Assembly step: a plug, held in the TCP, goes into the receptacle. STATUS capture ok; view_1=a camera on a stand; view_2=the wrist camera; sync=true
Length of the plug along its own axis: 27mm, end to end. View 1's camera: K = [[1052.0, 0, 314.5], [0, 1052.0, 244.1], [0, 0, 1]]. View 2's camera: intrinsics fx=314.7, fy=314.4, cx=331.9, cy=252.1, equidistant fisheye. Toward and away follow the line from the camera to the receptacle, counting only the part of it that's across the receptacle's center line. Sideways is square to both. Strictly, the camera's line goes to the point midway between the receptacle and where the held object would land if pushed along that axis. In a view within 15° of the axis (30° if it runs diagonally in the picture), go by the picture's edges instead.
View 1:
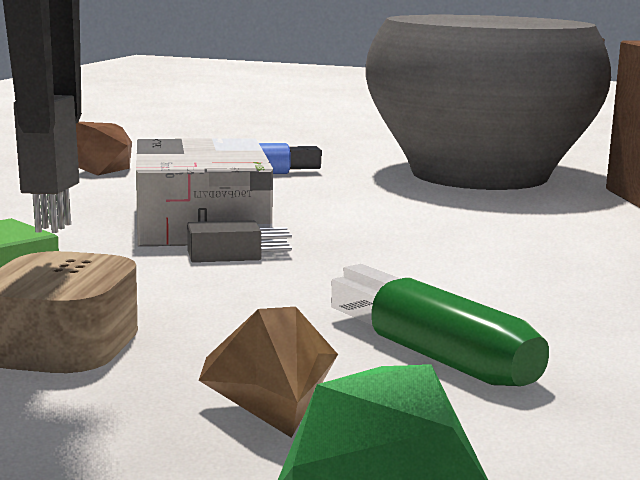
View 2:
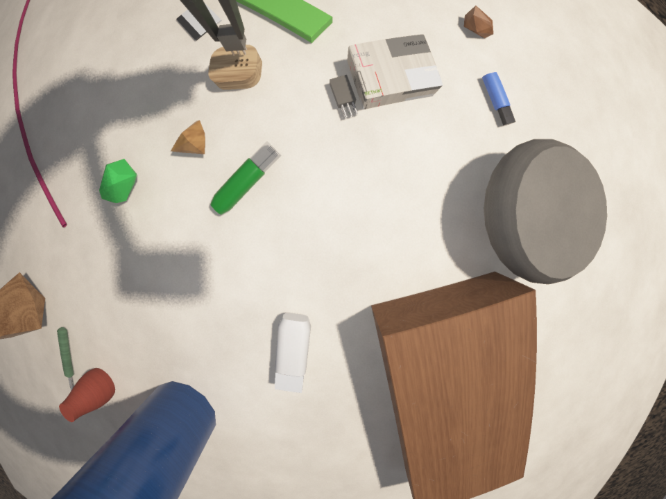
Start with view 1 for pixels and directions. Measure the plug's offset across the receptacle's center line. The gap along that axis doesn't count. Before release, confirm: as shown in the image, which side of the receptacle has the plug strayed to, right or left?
Left

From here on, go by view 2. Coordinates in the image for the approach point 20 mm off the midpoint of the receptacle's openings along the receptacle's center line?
[232, 48]

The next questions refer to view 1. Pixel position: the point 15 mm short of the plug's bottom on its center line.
[48, 156]

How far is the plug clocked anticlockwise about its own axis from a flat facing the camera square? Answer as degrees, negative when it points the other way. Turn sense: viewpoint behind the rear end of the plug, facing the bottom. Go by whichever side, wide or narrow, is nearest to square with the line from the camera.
-24

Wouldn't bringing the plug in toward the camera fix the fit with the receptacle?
Yes

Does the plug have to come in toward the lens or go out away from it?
in

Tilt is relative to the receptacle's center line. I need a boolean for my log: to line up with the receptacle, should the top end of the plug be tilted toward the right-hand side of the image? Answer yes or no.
yes

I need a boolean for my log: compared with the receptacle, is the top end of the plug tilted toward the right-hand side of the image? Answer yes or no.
no

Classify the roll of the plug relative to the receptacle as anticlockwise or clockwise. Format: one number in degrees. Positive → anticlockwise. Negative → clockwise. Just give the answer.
0

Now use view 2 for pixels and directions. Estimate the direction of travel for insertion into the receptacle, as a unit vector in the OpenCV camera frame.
[0.00, -0.15, 0.99]

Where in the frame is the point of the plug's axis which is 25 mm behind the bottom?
[228, 31]

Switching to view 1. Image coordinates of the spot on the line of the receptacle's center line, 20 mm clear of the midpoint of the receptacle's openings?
[68, 171]

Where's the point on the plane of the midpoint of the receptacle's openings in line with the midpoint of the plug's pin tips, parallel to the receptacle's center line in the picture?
[55, 263]

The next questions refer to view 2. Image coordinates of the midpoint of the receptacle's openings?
[241, 62]

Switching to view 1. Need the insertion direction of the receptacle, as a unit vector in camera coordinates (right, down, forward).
[-0.02, 0.96, 0.27]

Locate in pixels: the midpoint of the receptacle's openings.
[71, 265]

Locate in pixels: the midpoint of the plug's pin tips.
[53, 228]

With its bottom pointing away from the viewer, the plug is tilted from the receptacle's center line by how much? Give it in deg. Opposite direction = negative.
-2

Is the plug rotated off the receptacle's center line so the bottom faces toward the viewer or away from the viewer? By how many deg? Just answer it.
Toward, 2°

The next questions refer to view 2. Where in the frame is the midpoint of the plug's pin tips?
[239, 52]

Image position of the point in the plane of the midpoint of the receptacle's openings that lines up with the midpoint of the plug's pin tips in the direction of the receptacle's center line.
[243, 57]
